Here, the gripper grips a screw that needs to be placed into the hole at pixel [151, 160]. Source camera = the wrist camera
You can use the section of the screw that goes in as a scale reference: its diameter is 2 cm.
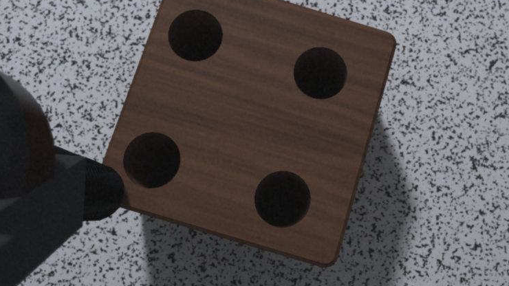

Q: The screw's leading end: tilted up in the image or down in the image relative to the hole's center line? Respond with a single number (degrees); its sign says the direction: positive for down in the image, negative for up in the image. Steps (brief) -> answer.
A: Leading end at (96, 192)
10 mm back along its center line: (89, 190)
If it were straight, that would be at (88, 190)
The difference has a component of 0.2 px down in the image
At about 3.04 px/mm, that's 0.2 / 3.04 = 0.1 mm
Its tail end leans asin(0.1 / 10) = 1° that way, so its leading end points up in the image
=> -1
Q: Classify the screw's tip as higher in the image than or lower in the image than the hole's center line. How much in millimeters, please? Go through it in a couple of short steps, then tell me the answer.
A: Leading end at (96, 192), hole at (151, 160)
Gap along the axis ≈ 3.2 mm
Pushed straight in, it lands at (99, 192)
Its miss has a component of 33.0 px down in the image
Scale that way ≈ 2.82 px/mm
Offset = 33.0 / 2.82 = 11.7 mm
=> lower, 11.7 mm
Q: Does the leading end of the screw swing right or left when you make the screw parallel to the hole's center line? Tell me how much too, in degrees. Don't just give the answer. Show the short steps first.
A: Leading end at (96, 192)
10 mm back along its center line: (89, 190)
If it were straight, that would be at (88, 190)
The difference has a component of 1.1 px right
At about 3.08 px/mm, that's 1.1 / 3.08 = 0.4 mm
Its tail end leans asin(0.4 / 10) = 2° that way, so its leading end points left
=> right, 2 deg
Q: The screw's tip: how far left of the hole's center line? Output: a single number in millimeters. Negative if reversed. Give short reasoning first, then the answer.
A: Leading end at (96, 192), hole at (151, 160)
Gap along the axis ≈ 3.2 mm
Pushed straight in, it lands at (99, 192)
Its miss has a component of 50.4 px left
Scale that way ≈ 2.86 px/mm
Offset = 50.4 / 2.86 = 17.6 mm
=> 17.6
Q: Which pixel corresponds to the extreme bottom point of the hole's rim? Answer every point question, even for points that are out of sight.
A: (150, 188)
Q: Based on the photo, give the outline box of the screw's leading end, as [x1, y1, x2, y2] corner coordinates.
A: [70, 166, 123, 218]
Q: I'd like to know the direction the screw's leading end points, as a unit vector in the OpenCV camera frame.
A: [-0.10, 0.18, 0.98]
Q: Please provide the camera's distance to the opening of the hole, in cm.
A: 22.4 cm
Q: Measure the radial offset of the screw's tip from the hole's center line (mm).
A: 21.2 mm
